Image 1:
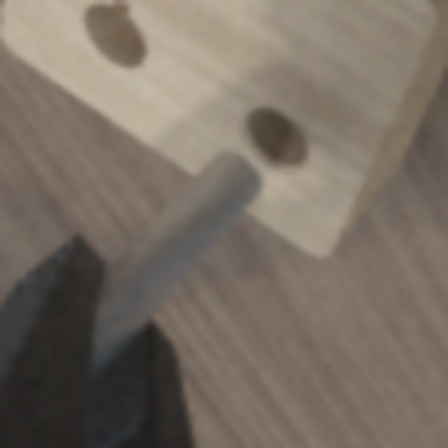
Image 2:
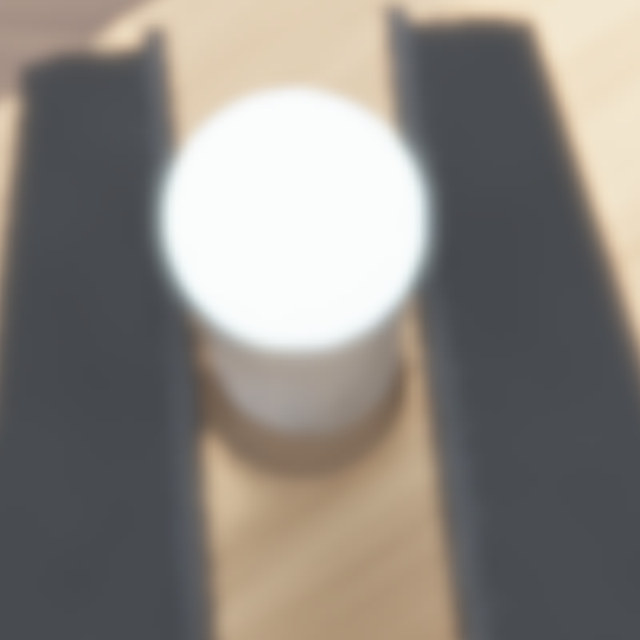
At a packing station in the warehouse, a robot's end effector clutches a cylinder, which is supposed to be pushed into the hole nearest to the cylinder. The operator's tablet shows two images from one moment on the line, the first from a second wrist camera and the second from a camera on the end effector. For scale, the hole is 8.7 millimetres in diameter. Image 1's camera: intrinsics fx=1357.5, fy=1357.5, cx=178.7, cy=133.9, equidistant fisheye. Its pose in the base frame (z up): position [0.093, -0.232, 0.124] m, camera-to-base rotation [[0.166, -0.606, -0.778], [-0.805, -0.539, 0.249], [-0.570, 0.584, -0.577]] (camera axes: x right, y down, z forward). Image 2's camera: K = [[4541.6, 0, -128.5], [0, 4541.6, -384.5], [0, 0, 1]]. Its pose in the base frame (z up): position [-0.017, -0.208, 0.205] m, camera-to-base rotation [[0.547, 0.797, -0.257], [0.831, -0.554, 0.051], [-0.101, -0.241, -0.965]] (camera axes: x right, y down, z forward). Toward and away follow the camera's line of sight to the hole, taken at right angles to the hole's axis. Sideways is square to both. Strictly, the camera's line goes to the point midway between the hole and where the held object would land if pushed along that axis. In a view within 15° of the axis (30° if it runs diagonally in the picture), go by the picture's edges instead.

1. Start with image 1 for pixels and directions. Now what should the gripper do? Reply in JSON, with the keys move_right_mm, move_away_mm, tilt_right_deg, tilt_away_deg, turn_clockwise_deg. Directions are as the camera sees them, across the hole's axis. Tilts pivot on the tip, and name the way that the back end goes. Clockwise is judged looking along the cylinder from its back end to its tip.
{"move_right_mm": 0.5, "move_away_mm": -0.4, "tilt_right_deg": 0, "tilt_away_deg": 0, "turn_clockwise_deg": 0}
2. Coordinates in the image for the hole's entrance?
(273, 140)
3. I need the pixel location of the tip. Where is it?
(237, 174)
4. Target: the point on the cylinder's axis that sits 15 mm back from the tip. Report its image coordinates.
(163, 256)
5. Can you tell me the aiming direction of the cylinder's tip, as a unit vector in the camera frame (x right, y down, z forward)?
[0.57, -0.58, 0.58]
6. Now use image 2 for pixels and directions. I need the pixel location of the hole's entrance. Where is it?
(299, 367)
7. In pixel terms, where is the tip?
(306, 338)
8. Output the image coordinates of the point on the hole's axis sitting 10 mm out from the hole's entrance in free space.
(297, 345)
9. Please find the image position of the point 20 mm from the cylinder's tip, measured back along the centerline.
(301, 286)
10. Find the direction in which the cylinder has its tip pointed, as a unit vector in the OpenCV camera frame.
[0.10, 0.24, 0.97]
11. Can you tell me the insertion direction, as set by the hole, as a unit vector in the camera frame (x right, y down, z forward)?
[0.10, 0.24, 0.97]
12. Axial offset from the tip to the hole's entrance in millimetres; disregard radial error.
7.0 mm
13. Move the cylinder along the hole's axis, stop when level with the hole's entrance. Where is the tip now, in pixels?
(307, 354)
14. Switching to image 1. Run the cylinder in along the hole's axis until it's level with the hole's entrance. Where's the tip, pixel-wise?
(269, 139)
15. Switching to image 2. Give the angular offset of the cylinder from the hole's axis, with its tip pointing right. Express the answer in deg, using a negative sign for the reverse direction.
0
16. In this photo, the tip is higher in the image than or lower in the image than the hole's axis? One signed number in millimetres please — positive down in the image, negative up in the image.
-0.5
